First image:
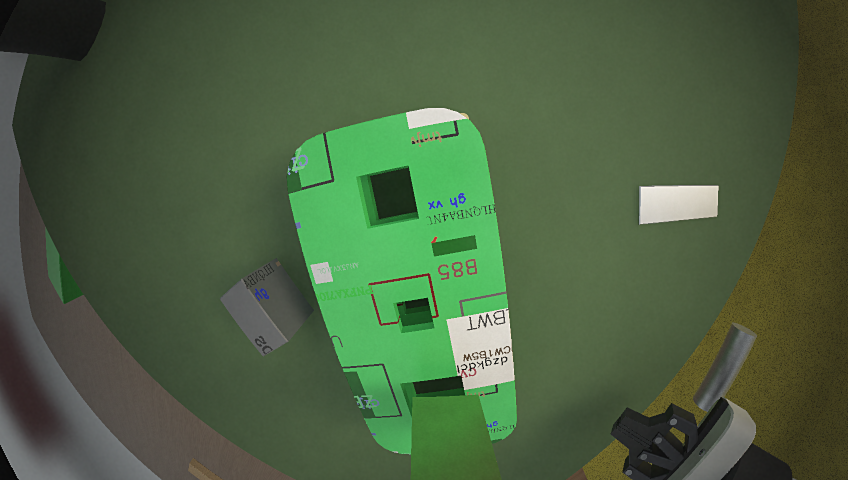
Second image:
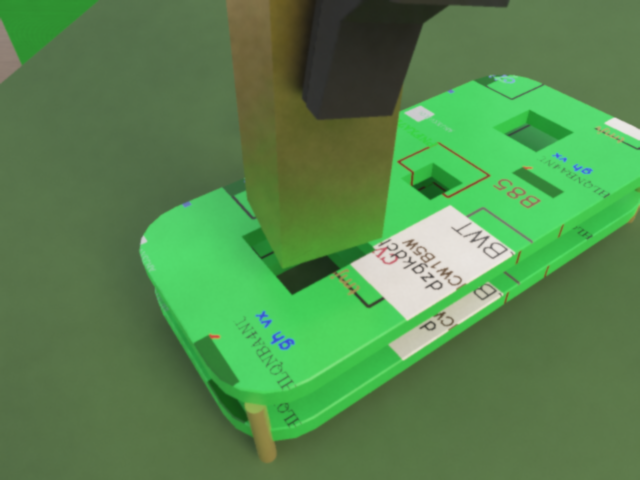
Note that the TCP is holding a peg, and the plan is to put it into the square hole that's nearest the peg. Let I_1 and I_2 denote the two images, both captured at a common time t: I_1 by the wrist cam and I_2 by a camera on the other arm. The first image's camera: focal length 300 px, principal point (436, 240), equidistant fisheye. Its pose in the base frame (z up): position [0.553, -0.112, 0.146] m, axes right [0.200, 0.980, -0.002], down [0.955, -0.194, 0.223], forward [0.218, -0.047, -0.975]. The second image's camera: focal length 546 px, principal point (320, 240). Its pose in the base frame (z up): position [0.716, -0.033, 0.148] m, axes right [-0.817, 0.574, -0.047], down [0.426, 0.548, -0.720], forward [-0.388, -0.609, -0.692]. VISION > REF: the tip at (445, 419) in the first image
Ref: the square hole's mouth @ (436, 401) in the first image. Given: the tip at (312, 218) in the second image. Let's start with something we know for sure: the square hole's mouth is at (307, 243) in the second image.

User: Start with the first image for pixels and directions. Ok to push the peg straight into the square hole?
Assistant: No. Tilt the peg's tail end 3 deg left and 3 deg to the far side, pivoting on its tip. Turn it 11 deg counterclockwise, as seen from its tail end. Move the peg 4 mm left and 1 mm to the far side. Then guide it straight in.
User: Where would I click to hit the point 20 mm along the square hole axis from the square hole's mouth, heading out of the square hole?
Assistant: (436, 431)
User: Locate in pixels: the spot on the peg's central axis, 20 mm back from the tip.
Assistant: (448, 451)
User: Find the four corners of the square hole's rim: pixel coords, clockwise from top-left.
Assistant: (399, 383), (461, 375), (469, 416), (413, 423)
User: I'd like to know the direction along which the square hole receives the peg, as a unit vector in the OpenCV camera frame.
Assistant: [0.00, -0.22, 0.97]
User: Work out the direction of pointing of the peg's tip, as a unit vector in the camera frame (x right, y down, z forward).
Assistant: [-0.05, -0.18, 0.98]
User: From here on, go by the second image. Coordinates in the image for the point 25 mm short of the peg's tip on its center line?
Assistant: (313, 143)
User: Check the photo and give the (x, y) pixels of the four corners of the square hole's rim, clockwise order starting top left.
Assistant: (241, 236), (320, 199), (376, 249), (291, 295)
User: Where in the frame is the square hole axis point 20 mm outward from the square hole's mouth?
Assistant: (302, 190)
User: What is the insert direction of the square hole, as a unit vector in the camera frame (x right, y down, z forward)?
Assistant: [0.05, 0.72, 0.69]
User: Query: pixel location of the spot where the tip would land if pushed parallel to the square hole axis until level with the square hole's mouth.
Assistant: (314, 251)
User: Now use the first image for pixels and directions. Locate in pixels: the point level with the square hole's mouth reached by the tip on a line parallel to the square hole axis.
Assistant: (444, 400)
